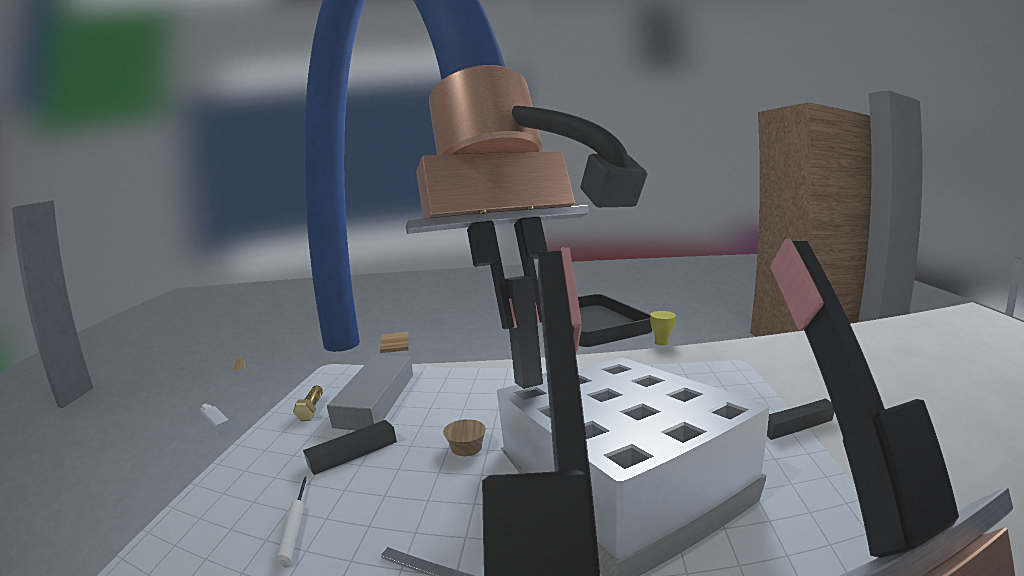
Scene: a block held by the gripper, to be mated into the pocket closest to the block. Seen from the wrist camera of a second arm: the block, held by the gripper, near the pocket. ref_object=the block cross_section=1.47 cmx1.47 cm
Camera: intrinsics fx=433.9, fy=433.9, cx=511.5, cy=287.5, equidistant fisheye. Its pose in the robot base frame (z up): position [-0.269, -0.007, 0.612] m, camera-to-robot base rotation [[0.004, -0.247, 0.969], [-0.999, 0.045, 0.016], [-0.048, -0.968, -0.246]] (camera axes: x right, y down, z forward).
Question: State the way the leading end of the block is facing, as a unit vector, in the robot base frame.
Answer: [-0.13, -0.06, -0.99]
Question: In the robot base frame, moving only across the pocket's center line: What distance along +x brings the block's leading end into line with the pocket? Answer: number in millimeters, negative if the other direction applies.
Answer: 0.2
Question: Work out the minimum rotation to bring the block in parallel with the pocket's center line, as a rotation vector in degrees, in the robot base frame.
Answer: [0, 0, 0]
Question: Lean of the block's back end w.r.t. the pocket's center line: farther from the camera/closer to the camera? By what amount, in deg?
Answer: 0°
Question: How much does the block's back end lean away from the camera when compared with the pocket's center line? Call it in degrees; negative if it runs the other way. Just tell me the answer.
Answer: 0
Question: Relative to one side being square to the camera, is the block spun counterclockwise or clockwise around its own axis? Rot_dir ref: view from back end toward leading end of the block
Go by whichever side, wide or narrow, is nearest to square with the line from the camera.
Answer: Counterclockwise
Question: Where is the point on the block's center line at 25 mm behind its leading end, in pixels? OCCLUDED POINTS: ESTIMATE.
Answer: (525, 348)
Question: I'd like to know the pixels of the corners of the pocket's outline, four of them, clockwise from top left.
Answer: (515, 392), (535, 387), (544, 393), (524, 398)
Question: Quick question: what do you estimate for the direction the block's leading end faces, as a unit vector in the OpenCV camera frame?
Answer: [0.10, 0.99, 0.12]
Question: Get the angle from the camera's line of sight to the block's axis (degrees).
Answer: 70
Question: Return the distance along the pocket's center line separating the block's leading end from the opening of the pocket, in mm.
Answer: 6.9
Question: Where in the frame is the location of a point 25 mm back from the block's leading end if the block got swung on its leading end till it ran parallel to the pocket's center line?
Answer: (525, 348)
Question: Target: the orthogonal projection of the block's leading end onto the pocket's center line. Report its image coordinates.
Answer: (529, 383)
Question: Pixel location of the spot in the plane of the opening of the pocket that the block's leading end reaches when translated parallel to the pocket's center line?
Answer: (529, 393)
